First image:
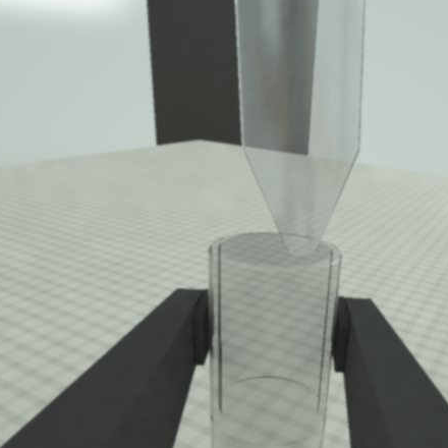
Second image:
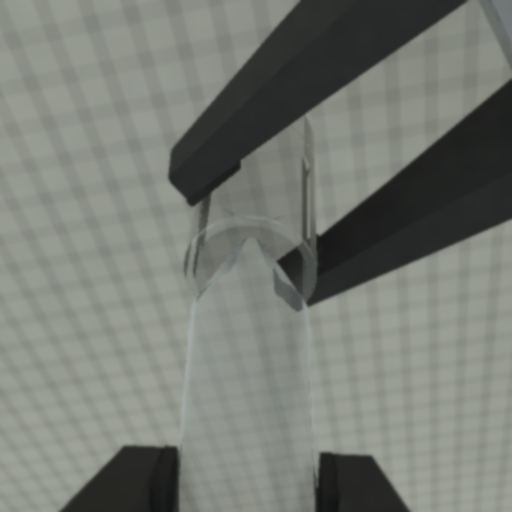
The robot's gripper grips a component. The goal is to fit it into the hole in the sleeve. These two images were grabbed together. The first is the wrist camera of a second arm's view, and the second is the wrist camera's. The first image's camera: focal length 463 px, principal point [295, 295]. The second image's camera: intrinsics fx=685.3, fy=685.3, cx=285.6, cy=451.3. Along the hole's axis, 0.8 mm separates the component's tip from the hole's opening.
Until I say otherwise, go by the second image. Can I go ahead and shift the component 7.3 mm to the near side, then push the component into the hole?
No. That move goes the wrong way. Tilt the component's tail end 2° left and 3° to the near side, pivoting on its tip. Move the component 7.3 mm to the far side. Then push it straight in.
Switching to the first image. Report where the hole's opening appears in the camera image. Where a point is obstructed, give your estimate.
[275, 248]
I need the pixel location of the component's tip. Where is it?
[301, 252]
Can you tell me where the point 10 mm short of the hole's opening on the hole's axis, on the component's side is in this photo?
[277, 200]
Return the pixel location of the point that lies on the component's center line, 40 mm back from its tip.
[300, 25]
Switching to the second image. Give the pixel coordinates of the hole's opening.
[250, 275]
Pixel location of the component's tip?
[251, 248]
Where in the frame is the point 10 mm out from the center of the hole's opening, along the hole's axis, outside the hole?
[248, 306]
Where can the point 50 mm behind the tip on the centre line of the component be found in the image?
[247, 453]
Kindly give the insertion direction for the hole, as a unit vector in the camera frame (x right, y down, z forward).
[0.02, -0.79, 0.61]
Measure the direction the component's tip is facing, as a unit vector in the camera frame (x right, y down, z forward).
[-0.01, -0.83, 0.56]
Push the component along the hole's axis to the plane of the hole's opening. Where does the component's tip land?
[251, 246]
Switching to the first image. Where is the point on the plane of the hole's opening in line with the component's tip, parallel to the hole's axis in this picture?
[301, 256]
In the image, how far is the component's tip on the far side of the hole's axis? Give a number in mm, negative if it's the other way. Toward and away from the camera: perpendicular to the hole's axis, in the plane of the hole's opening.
-4.8
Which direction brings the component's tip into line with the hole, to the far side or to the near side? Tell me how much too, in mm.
Far side, 4.8 mm
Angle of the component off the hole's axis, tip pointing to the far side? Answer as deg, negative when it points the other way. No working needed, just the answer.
-1
